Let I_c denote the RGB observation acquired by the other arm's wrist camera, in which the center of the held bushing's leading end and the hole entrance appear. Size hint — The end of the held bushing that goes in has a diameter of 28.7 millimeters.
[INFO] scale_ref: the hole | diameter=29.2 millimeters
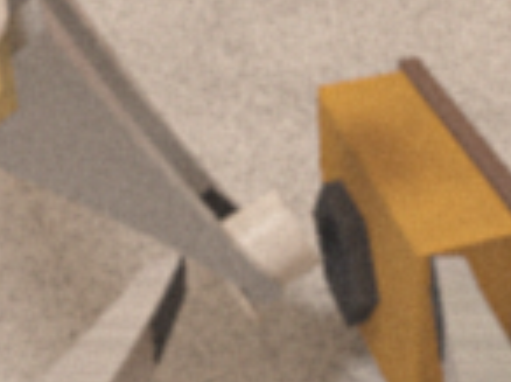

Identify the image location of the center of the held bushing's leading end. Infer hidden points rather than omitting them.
[296, 227]

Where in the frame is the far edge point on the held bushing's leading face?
[293, 227]

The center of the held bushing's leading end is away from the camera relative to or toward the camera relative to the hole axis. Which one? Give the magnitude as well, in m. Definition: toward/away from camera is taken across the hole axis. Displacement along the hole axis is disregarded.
Unclear from this view: probably between 0.0150 m toward and 0.0070 m away. A closer look or another angle would help.

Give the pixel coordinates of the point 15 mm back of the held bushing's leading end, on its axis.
[257, 252]

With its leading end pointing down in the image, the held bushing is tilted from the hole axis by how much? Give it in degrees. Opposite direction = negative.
-19.8

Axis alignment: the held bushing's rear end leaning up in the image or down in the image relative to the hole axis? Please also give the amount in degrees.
Down, 19.8°

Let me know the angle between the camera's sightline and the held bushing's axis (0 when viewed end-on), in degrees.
86.6°

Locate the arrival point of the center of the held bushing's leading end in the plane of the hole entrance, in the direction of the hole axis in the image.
[331, 219]

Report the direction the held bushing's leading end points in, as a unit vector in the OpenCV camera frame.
[0.83, -0.54, 0.12]

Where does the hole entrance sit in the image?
[333, 256]

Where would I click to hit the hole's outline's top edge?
[324, 214]

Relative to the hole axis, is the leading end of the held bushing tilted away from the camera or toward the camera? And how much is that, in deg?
Toward, 8.0°

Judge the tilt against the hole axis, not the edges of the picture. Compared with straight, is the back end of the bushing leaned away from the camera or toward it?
Away from the camera
